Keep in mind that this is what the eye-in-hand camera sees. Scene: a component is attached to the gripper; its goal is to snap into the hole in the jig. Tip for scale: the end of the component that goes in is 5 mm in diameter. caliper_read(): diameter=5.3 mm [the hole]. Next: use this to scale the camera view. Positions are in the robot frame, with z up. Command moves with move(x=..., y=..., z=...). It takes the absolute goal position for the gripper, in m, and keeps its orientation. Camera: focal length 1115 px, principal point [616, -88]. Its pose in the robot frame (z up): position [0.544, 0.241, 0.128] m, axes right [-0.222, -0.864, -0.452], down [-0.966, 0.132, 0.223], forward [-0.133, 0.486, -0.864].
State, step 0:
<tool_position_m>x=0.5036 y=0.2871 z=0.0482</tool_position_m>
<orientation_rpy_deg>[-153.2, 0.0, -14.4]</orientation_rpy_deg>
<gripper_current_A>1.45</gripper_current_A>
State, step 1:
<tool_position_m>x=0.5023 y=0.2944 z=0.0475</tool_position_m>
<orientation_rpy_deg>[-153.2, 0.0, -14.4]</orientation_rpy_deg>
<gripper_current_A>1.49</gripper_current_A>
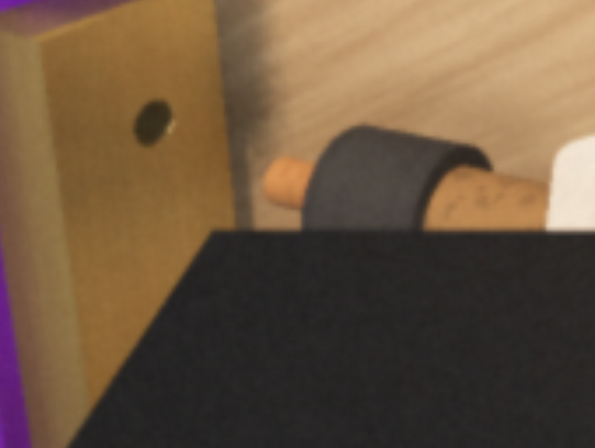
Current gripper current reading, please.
1.49 A

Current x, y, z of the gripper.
x=0.5023 y=0.2944 z=0.0475

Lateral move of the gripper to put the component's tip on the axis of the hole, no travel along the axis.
move(x=0.5041, y=0.2939, z=0.0465)

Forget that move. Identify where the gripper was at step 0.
x=0.5036 y=0.2871 z=0.0482
